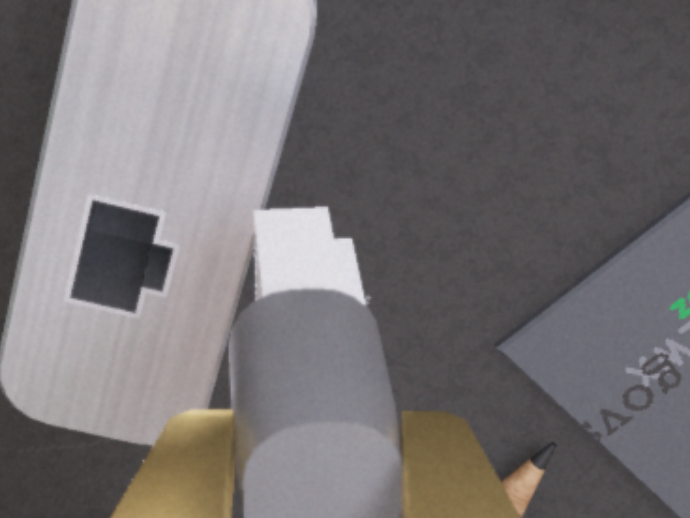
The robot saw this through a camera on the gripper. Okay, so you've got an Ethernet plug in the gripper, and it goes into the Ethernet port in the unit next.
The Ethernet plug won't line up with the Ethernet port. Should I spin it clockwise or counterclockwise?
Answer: Spin it 15° clockwise.

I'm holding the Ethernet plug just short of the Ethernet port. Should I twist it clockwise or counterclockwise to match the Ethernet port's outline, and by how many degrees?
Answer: Clockwise, 15 degrees.

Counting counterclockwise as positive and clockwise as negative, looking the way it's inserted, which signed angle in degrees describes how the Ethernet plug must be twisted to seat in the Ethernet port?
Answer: -15°

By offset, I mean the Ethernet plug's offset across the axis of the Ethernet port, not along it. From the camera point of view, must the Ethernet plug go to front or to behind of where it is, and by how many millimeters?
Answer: To behind, 12.1 mm

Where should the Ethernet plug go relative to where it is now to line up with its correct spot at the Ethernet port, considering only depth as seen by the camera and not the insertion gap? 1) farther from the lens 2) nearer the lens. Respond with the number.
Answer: 1

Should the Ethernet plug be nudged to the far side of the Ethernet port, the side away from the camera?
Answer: Yes

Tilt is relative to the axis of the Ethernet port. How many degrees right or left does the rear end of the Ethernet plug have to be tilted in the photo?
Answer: 6° left.

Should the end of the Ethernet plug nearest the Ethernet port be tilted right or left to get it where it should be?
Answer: right

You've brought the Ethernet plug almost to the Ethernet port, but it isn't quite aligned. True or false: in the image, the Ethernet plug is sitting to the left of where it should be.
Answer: False
